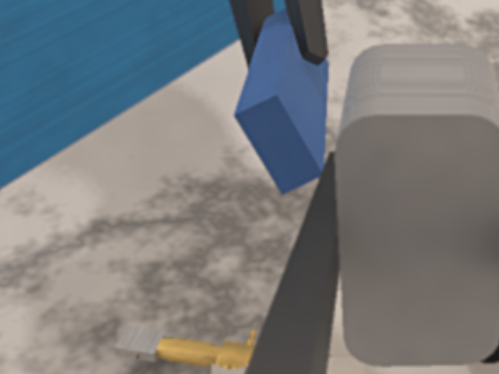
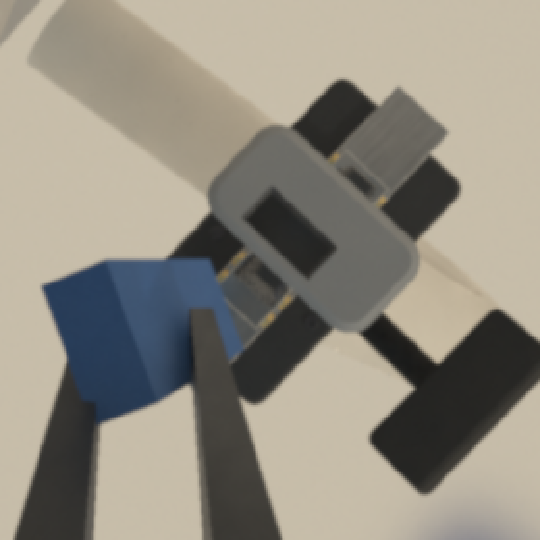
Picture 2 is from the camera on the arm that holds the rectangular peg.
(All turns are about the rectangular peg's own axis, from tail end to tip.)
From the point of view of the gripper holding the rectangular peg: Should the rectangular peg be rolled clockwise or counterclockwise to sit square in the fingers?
Clockwise
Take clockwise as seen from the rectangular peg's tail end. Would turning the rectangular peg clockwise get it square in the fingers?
Yes
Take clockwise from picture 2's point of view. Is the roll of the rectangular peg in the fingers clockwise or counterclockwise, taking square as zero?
Counterclockwise
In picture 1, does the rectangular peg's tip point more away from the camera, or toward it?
Toward
